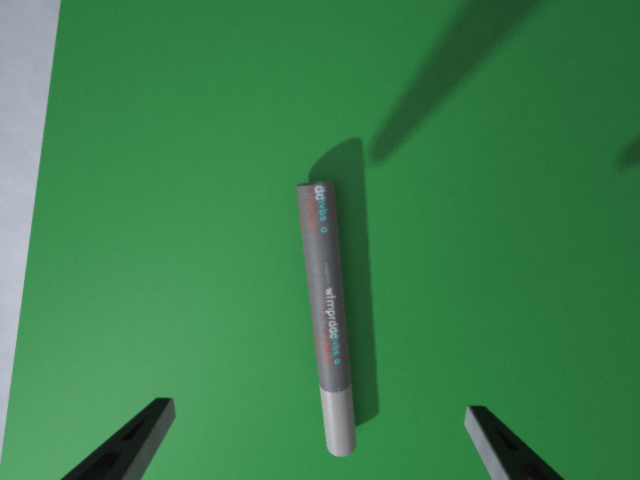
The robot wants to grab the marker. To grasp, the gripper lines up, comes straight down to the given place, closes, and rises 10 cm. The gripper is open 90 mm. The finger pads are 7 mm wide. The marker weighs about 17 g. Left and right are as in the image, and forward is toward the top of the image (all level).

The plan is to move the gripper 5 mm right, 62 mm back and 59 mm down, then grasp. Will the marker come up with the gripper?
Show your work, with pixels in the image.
Open fingertips: (247, 416) and (413, 421)
Their height above the table: 5 mm
Way in: clear.
The fingers overlap it by 11 mm from their tips.
Width at the pads: 16 mm
Once gripped, the pads press on it head-on.
Weight: about 17 g
Center of mass: (329, 329), 57 mm horizontally from the middle of where it's gripped
The pads can hold that.
Answer: Yes
